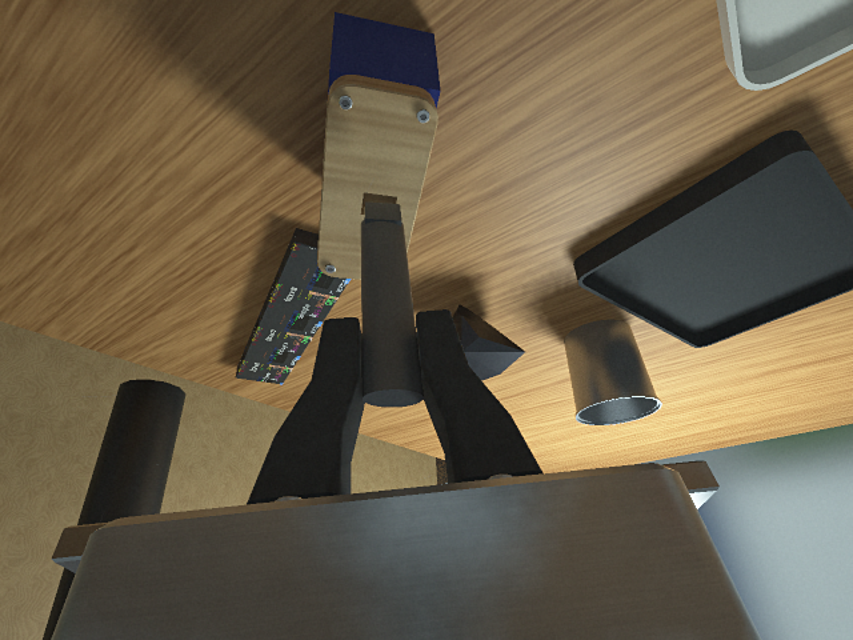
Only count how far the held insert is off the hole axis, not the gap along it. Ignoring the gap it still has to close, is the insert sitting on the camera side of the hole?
Yes

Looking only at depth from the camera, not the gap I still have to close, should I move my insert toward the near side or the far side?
Toward the far side.

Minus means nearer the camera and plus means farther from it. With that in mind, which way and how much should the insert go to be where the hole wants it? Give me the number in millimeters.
+4.4 mm

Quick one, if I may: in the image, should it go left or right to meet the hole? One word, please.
left

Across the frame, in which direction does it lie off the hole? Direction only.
right

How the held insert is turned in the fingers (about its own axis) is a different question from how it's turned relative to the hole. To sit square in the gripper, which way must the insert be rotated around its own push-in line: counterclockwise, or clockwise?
It must be rotated counterclockwise, by 9 degrees.

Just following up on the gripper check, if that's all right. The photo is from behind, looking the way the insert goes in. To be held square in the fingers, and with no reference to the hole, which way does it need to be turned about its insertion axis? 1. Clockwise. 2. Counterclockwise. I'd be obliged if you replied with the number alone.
2
